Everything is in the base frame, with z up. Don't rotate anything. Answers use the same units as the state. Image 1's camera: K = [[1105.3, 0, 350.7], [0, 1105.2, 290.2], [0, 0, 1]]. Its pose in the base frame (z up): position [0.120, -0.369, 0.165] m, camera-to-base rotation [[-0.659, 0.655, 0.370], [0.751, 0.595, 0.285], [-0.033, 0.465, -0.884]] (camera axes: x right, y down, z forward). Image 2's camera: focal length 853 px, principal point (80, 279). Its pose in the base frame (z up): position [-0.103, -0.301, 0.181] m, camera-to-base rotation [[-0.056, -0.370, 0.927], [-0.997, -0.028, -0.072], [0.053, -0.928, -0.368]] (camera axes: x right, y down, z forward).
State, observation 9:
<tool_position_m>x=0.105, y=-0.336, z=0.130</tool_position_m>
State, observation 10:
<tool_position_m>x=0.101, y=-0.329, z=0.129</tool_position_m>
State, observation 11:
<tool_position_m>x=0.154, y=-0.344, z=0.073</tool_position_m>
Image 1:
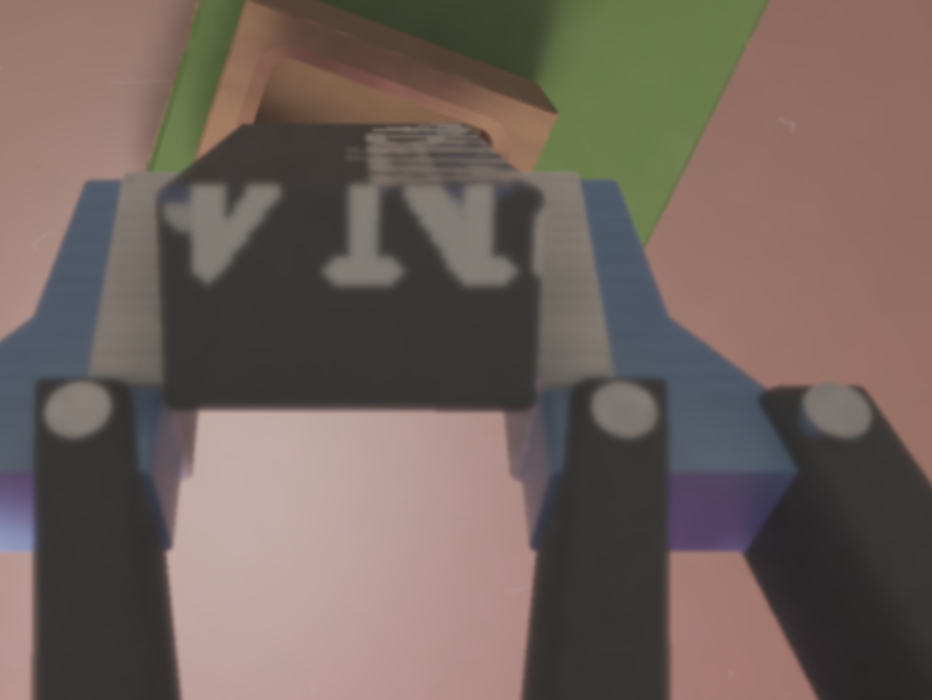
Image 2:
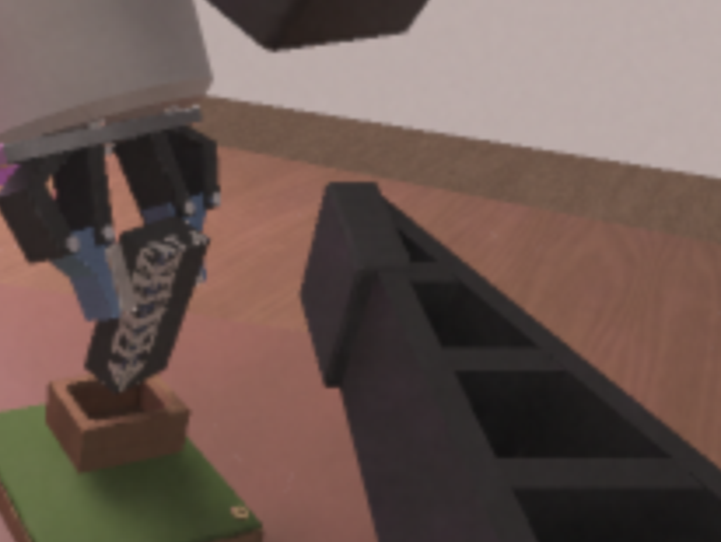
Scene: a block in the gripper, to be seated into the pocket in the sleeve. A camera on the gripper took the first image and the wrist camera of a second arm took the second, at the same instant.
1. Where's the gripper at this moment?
x=0.154, y=-0.344, z=0.073
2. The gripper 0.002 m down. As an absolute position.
x=0.154, y=-0.344, z=0.071
